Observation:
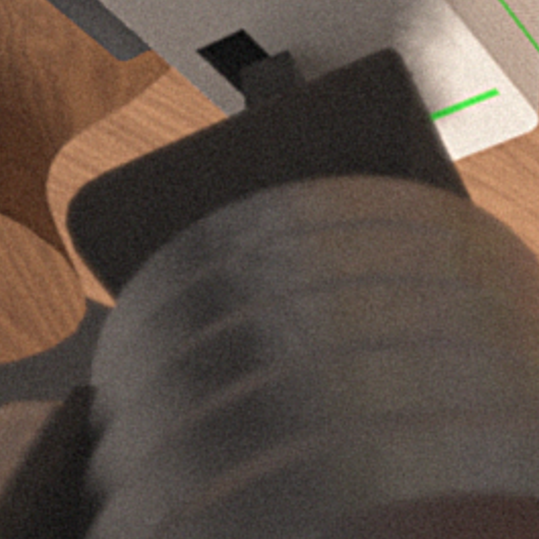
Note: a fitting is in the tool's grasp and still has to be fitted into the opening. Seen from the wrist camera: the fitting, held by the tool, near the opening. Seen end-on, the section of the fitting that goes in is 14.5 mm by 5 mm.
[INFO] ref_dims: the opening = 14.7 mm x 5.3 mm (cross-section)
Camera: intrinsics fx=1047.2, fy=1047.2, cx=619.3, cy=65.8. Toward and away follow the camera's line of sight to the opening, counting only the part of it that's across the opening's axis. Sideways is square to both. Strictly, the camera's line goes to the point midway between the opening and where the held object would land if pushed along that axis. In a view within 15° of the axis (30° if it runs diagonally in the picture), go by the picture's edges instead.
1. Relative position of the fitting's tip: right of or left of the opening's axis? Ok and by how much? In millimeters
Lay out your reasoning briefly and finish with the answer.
Tip at (295,110), opening at (270,89)
Gap along the axis ≈ 1.8 mm
Pushed straight in, it lands at (299,98)
Its miss has a component of 30.2 px right
Scale that way ≈ 9.91 px/mm
Offset = 30.2 / 9.91 = 3.0 mm
Final answer: 3.0 mm right
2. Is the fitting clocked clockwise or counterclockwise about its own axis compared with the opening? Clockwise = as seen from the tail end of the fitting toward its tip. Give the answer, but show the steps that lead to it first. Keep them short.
Across its tip, its midline runs from (273,119) to (317,100)
Matched to the opening, that would run from (276,123) to (314,96)
So it's rolled about 13° clockwise
Final answer: Clockwise
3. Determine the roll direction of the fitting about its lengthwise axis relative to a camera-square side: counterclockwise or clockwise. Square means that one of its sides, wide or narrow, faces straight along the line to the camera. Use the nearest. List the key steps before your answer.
Across its tip, its midline runs from (273,119) to (317,100)
Square to the camera, that would run from (271,114) to (319,105)
So it's rolled about 16° counterclockwise
Final answer: Counterclockwise
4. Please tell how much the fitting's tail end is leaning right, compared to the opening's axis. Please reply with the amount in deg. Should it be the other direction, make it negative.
13
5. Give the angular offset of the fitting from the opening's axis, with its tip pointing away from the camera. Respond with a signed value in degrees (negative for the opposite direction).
19
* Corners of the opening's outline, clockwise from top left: (202,52), (242,33), (334,124), (295,140)
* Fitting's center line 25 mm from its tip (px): (323,256)
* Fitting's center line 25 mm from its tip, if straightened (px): (234,312)
